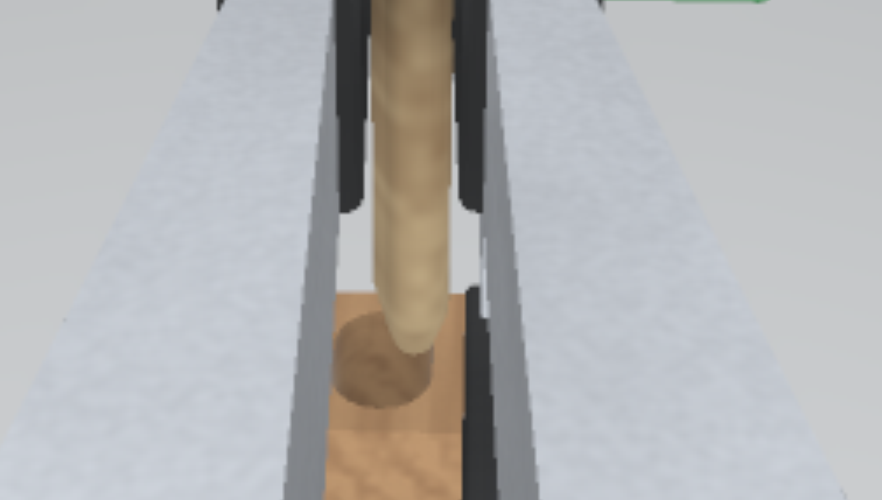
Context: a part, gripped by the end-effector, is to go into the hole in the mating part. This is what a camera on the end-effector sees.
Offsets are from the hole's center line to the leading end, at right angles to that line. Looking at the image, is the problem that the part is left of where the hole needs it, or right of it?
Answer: It's right of it.

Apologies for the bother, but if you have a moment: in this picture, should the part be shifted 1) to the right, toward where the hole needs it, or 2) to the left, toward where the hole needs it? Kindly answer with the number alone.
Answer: 2

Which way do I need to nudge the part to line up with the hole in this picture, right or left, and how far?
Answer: Left, 2.2 mm

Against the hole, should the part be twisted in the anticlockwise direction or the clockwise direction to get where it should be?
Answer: clockwise

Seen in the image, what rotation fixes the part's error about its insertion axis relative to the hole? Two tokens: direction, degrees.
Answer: clockwise 21.8

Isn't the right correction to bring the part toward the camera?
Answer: No

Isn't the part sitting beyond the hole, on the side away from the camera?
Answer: No

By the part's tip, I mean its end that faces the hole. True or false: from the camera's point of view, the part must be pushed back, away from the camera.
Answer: True
